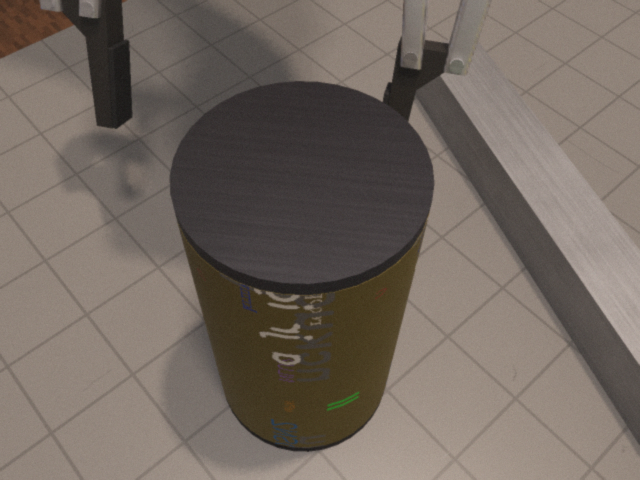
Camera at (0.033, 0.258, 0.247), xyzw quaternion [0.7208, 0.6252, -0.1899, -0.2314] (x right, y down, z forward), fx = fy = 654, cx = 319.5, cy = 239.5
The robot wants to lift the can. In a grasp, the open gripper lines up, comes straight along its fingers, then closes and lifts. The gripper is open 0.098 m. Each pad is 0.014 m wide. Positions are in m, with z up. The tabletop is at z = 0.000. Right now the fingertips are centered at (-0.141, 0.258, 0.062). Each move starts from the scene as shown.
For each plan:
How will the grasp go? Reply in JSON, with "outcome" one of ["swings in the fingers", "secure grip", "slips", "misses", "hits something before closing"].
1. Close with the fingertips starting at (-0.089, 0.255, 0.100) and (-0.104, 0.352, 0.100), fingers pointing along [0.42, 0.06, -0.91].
{"outcome": "hits something before closing"}
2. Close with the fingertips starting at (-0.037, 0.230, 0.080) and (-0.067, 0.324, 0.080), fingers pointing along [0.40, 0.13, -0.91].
{"outcome": "secure grip"}
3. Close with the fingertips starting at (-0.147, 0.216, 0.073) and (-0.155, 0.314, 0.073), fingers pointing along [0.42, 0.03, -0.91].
{"outcome": "misses"}
